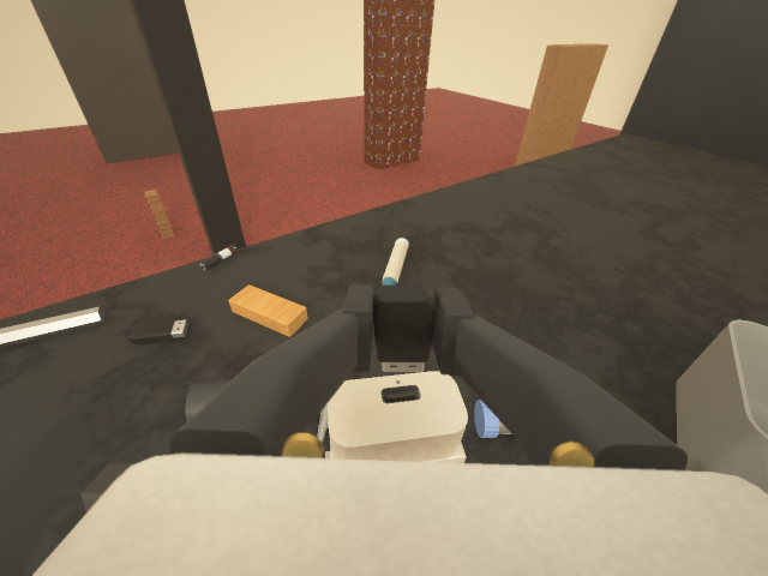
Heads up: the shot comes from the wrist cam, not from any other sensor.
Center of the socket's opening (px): (400, 394)
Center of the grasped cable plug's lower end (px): (402, 364)
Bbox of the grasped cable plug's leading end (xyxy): [382, 357, 424, 372]
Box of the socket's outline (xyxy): [381, 385, 420, 403]
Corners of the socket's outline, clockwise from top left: (381, 389), (417, 385), (420, 399), (383, 403)
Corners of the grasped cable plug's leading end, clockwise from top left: (382, 357), (423, 357), (424, 372), (382, 372)
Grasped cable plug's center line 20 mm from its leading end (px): (403, 335)
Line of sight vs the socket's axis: 35°
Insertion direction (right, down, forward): [-0.03, 0.78, 0.63]
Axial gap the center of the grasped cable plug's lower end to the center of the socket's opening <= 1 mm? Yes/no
No
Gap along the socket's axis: 27.5 mm
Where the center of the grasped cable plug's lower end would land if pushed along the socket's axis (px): (398, 403)
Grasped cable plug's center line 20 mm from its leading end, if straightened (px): (406, 330)
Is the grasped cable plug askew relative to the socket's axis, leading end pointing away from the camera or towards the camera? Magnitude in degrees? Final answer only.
8° away
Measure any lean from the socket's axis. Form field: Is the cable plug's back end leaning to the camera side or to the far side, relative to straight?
The back end leans 8° to the camera side.
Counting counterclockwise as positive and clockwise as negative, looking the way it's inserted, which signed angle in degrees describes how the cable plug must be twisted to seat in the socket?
10°
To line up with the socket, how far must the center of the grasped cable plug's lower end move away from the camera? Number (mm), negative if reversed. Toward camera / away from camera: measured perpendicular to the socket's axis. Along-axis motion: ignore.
5.1
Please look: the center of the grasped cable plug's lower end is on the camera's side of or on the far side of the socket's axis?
Camera's side
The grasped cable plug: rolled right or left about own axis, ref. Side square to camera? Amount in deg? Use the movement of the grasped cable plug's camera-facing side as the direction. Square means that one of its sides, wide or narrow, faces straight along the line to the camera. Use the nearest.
2° right
